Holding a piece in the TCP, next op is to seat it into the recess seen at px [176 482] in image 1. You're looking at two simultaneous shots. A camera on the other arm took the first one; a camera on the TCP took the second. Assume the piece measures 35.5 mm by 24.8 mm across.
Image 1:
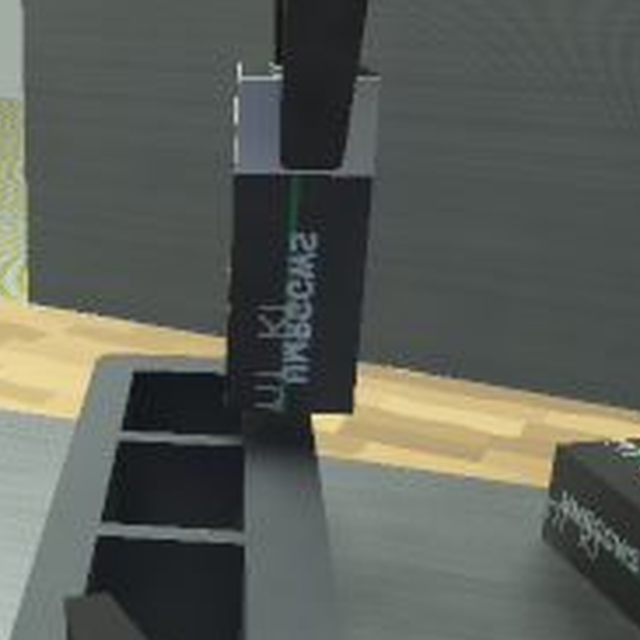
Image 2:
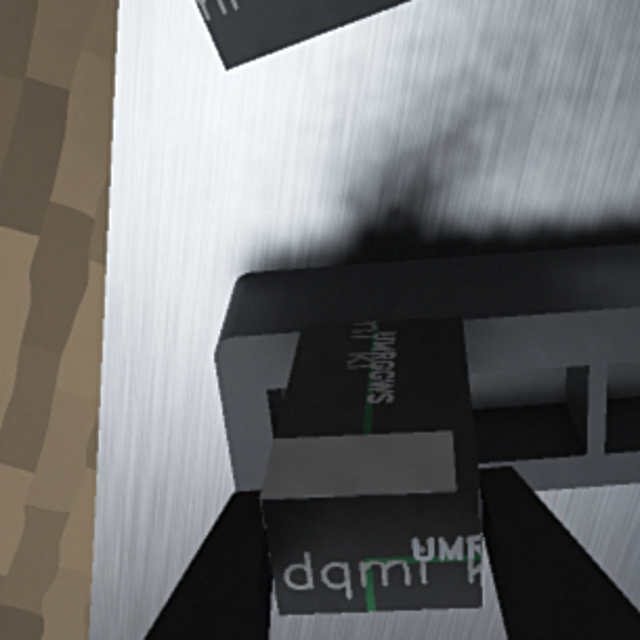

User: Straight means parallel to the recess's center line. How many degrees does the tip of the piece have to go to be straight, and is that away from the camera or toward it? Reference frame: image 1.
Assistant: 3°, away from the camera
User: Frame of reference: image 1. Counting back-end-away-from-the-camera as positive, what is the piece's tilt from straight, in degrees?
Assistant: 3 degrees
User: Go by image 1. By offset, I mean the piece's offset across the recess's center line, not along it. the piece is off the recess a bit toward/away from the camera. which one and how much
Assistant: away, 30.8 mm
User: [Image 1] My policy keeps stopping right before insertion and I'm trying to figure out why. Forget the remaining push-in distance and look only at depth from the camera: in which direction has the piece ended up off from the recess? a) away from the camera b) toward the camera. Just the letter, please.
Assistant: a
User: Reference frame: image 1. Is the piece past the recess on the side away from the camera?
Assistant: Yes
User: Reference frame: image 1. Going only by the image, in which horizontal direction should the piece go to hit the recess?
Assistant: Leftward
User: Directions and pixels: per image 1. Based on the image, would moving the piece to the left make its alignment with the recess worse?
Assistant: No
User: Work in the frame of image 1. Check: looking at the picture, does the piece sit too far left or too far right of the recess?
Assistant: Too far right
